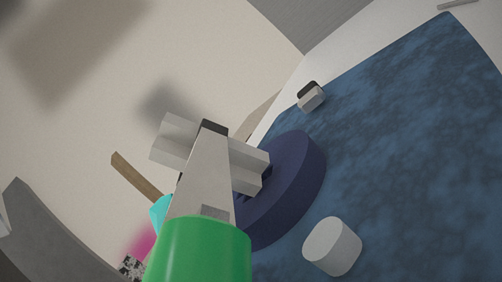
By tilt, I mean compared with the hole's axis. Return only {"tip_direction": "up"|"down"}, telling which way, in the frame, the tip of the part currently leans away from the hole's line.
{"tip_direction": "up"}

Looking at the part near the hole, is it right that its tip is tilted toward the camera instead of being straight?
No

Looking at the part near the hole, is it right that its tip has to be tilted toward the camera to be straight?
Yes

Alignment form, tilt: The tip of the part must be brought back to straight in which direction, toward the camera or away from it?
The tip must be brought back 3° toward the camera.

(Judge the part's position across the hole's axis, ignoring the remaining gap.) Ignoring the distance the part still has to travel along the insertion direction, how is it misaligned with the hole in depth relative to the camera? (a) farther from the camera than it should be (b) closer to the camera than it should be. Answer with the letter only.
b

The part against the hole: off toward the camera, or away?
toward the camera

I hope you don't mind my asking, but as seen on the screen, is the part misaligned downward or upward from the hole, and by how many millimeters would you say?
Upward, 7.1 mm

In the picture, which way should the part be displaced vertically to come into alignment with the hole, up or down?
Down
